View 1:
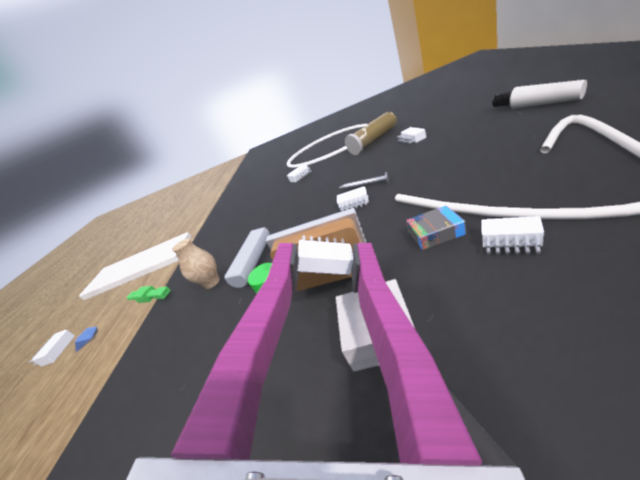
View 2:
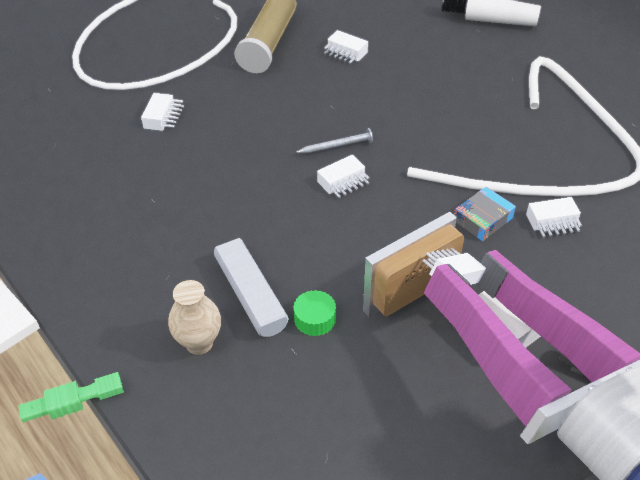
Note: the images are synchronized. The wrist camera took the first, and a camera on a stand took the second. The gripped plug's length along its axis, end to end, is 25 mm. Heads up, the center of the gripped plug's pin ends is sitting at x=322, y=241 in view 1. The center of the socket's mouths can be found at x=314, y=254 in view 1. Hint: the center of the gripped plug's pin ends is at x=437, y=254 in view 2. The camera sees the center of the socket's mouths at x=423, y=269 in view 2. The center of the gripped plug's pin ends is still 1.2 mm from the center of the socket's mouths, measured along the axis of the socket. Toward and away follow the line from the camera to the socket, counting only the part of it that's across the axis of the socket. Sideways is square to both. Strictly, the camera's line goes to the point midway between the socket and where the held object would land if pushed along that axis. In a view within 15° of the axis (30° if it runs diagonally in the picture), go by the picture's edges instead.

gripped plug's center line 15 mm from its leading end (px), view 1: x=324, y=255
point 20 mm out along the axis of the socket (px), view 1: x=313, y=274
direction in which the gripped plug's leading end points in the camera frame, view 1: [-0.05, -0.53, 0.84]
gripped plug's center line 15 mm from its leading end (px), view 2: x=455, y=268
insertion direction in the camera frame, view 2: [-0.56, -0.61, 0.56]
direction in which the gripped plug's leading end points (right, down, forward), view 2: [-0.63, -0.57, 0.53]
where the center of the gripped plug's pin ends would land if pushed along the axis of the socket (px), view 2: x=436, y=253
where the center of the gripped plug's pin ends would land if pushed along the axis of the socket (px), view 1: x=322, y=240

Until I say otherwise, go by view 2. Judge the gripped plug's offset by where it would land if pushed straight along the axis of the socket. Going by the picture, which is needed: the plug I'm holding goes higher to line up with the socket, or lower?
lower

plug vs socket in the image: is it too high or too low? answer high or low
high

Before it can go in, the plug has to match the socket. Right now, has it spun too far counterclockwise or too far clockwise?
clockwise

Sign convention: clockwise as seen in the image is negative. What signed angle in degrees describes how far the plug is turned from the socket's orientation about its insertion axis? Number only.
-28.6

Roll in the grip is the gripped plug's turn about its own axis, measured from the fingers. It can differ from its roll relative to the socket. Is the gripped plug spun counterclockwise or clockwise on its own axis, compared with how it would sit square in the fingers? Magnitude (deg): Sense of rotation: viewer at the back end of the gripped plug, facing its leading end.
7.8° clockwise

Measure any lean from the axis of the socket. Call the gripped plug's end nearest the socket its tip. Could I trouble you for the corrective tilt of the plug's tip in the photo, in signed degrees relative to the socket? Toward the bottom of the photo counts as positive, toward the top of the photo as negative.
-4.2°

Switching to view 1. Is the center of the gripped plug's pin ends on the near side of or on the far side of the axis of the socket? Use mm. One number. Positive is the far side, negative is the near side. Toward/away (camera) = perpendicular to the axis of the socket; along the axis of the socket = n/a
-12.2
